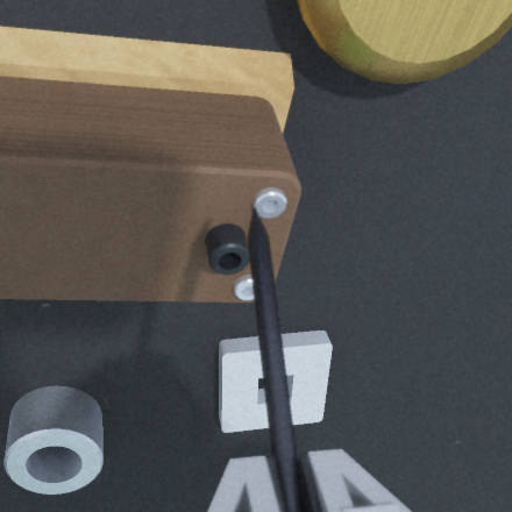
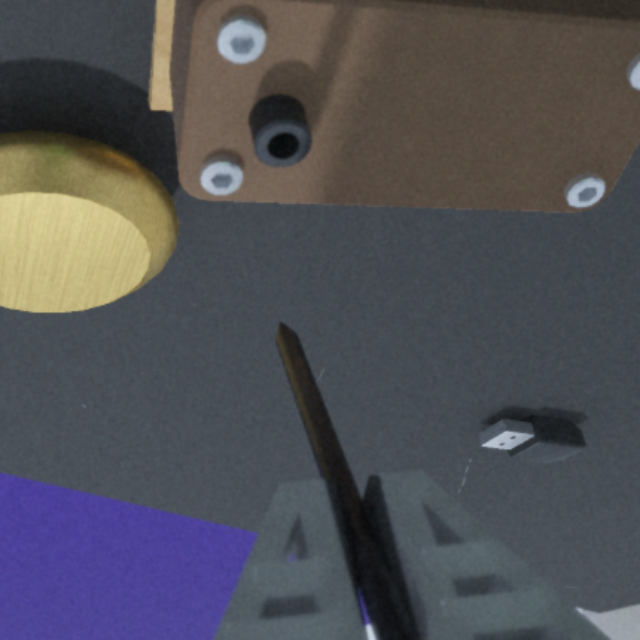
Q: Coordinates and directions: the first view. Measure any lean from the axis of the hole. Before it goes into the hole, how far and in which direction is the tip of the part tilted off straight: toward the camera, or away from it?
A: 19.5° toward the camera

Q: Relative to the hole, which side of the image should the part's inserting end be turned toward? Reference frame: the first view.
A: Left

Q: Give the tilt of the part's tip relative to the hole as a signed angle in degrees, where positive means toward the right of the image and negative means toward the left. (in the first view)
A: +5.9°

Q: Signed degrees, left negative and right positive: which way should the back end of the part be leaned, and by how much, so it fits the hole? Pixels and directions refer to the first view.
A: +5.9°

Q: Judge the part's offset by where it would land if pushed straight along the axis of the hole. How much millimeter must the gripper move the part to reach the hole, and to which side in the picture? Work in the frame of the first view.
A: 5.4 mm to the left

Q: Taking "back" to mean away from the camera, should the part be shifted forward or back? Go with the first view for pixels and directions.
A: back
